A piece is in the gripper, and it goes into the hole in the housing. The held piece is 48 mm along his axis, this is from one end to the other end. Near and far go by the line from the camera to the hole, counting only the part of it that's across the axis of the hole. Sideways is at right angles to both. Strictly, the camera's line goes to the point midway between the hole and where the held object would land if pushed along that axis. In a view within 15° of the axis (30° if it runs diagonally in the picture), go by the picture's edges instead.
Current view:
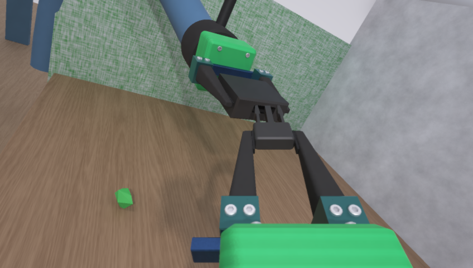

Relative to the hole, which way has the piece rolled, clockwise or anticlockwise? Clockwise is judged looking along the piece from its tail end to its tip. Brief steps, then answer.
Across its tip, its midline runs from (254, 109) to (279, 109)
Matched to the hole, that would run from (255, 105) to (278, 112)
So it's rolled about 19° anticlockwise
So: anticlockwise
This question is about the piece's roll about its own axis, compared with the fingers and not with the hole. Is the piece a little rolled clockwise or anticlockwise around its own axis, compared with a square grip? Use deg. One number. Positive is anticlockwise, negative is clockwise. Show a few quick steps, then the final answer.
Across its tip, its midline runs from (254, 109) to (279, 109)
Square in the fingers, that would run from (254, 109) to (279, 109)
So it's rolled about 0°
So: 0
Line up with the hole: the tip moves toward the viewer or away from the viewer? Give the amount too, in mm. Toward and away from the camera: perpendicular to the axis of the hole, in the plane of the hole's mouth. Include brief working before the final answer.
Tip at (267, 109), hole at (264, 109)
Gap along the axis ≈ 11.8 mm
Pushed straight in, it lands at (260, 102)
Its miss has a component of 8.1 px toward the viewer
Scale that way ≈ 0.88 px/mm
Offset = 8.1 / 0.88 = 9.2 mm
So: away, 9.2 mm
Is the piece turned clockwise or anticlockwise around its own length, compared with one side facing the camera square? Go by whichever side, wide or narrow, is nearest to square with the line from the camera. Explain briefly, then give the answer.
Across its tip, its midline runs from (254, 109) to (279, 109)
Square to the camera, that would run from (255, 111) to (279, 106)
So it's rolled about 14° clockwise
So: clockwise
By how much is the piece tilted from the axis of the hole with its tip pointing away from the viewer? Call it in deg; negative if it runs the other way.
+17
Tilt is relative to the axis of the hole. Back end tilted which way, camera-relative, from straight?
Toward the camera.
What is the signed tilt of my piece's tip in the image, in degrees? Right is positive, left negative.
14°
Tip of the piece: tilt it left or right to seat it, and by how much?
Left by 14°
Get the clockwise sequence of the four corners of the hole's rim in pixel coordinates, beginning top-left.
(254, 104), (276, 107), (272, 114), (251, 112)
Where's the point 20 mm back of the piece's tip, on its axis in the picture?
(269, 121)
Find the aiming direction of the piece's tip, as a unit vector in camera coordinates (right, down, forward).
[0.00, -0.55, 0.83]
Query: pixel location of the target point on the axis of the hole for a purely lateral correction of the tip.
(270, 117)
